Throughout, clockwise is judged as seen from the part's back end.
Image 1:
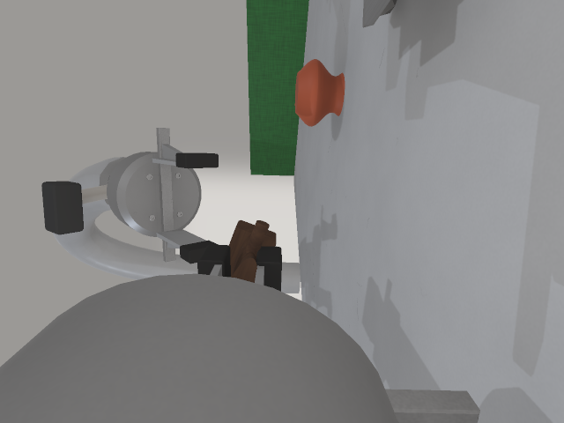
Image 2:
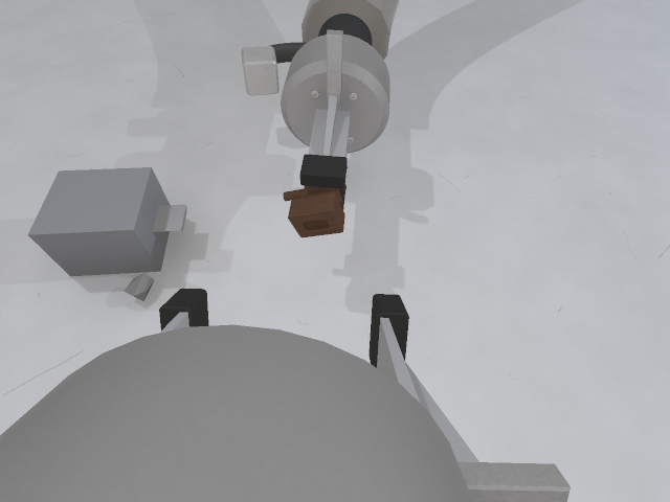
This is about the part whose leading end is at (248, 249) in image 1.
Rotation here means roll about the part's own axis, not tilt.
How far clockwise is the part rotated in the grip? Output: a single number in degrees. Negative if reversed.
19
